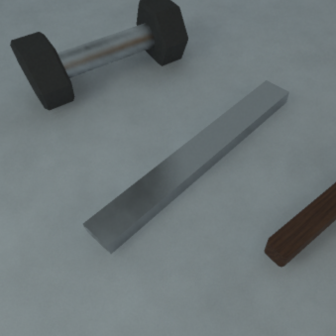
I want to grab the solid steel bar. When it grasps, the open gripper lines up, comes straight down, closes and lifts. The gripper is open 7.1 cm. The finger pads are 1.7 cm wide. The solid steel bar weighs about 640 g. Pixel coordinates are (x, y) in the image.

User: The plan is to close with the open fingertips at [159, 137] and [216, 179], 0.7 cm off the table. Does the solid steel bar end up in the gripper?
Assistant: Yes
